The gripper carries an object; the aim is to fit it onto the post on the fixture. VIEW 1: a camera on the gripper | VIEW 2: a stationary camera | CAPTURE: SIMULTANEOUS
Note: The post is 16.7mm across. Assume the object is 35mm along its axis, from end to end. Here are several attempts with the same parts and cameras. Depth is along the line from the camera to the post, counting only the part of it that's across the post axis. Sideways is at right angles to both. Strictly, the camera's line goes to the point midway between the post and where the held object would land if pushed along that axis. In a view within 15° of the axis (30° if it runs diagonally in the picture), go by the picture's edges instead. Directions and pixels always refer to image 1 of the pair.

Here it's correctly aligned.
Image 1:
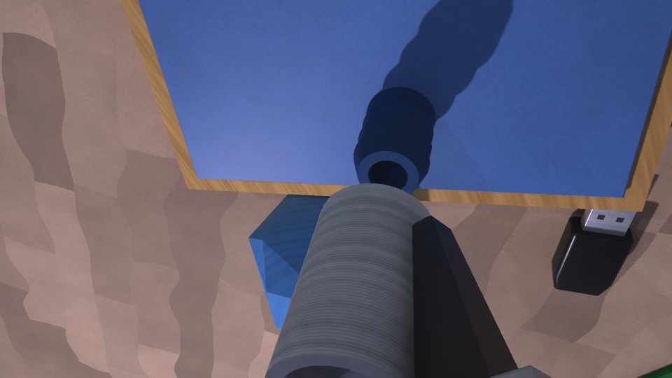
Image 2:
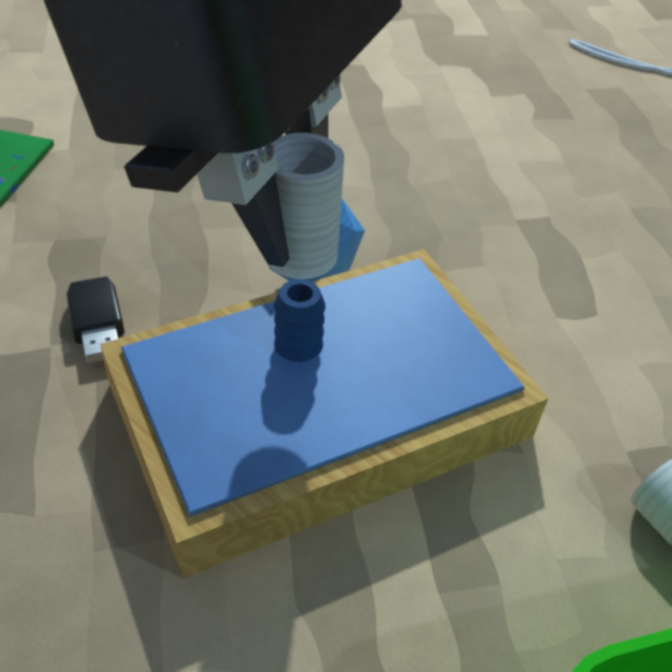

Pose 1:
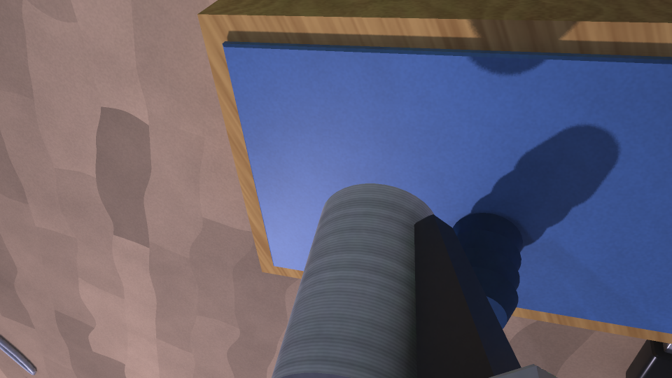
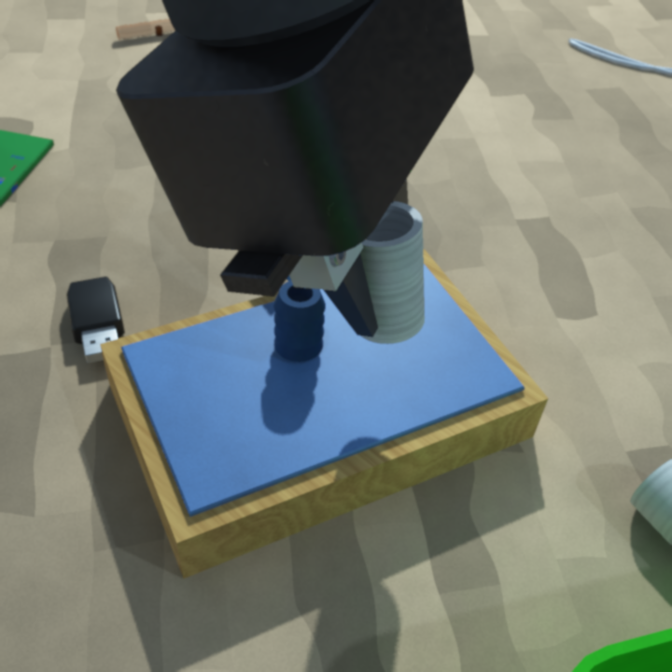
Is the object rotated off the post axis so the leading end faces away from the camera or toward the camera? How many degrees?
toward, 7°

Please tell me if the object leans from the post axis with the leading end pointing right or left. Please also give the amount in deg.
left, 7°

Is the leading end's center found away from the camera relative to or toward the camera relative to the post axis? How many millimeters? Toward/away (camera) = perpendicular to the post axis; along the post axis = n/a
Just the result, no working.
toward, 20.7 mm

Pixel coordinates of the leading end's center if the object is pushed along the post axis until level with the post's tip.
[383, 213]

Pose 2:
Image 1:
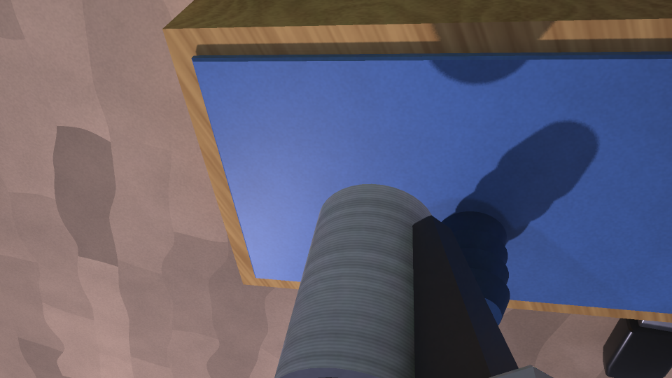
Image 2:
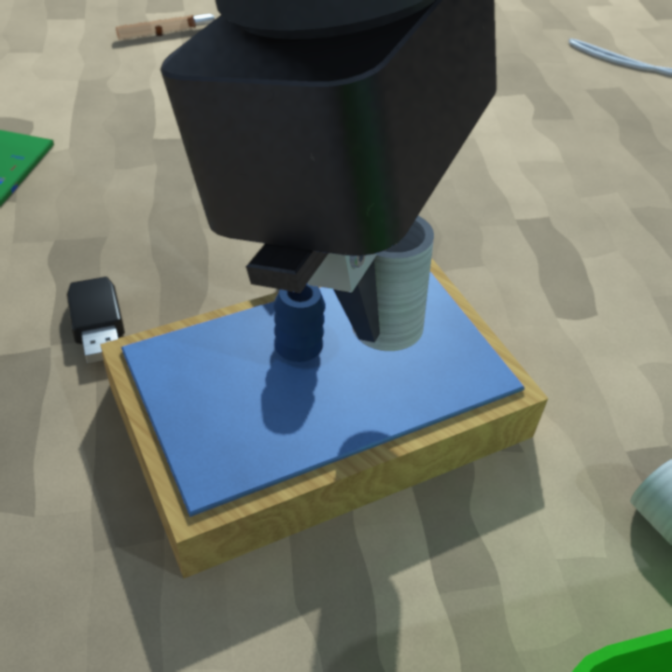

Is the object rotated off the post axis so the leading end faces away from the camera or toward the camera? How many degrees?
toward, 3°

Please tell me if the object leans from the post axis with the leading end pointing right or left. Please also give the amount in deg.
left, 2°

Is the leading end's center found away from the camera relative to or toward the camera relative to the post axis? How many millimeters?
toward, 23.1 mm

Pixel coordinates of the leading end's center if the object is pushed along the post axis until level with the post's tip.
[377, 223]

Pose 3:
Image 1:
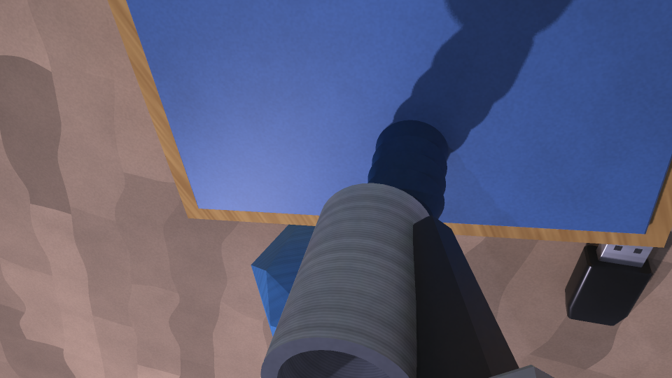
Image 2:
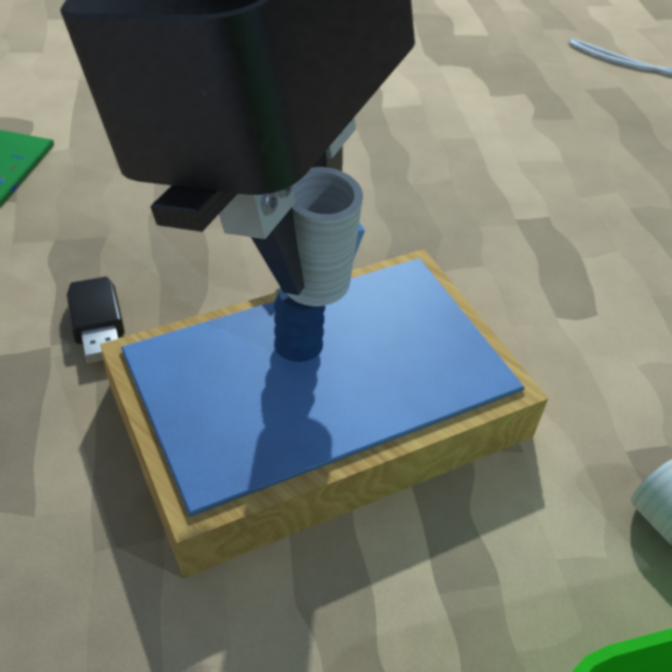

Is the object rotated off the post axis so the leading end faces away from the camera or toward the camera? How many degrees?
away, 5°

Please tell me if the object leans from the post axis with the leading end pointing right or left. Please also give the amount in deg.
right, 1°

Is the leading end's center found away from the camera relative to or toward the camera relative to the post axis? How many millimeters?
toward, 1.6 mm

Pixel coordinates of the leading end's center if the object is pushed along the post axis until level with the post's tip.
[380, 208]

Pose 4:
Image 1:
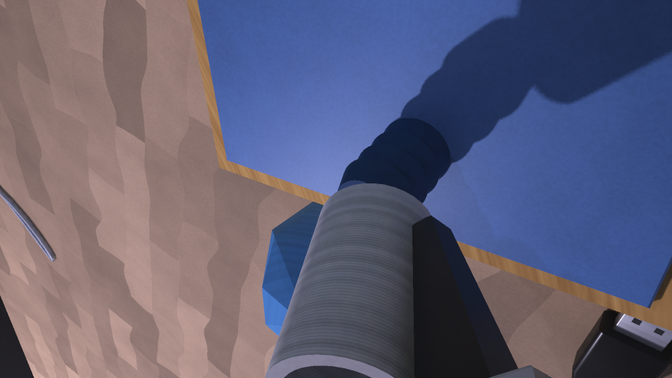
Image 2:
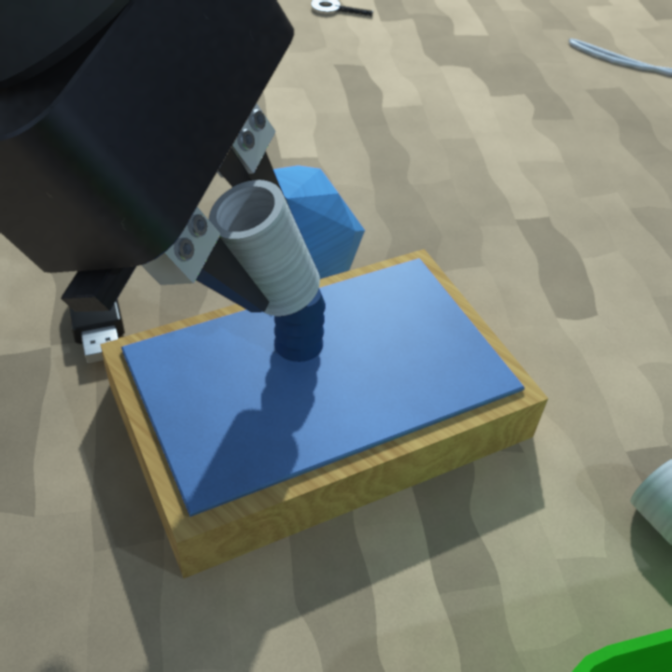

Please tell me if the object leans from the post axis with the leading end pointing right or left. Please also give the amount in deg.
left, 18°

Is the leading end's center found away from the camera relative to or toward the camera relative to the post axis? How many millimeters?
toward, 2.3 mm

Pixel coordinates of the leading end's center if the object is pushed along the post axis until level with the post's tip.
[386, 216]

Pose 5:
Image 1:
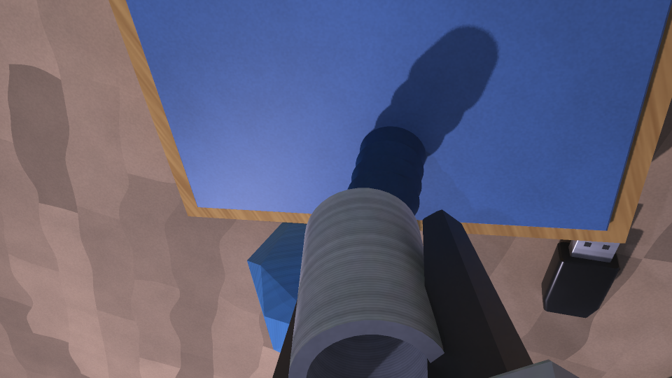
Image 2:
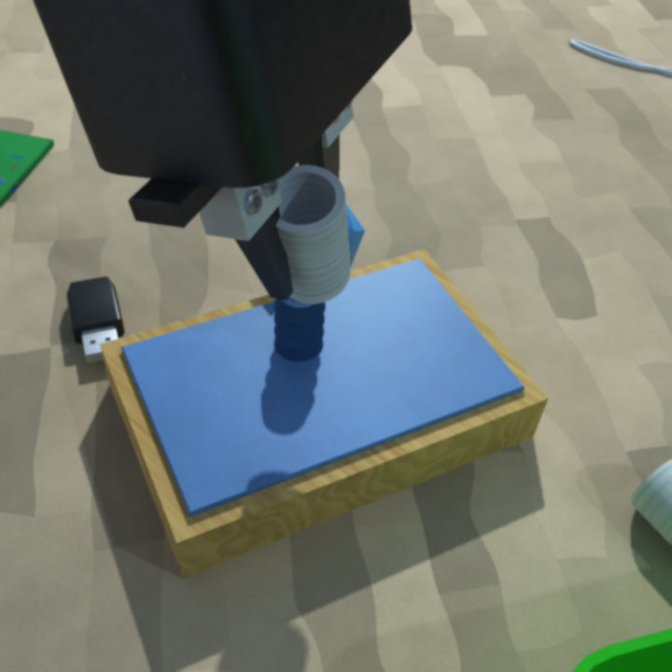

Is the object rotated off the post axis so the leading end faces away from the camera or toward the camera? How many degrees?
away, 13°

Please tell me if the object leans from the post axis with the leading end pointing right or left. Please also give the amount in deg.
left, 9°

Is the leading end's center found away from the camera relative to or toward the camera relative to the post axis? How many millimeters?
toward, 7.0 mm

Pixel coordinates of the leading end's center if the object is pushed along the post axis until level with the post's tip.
[373, 189]
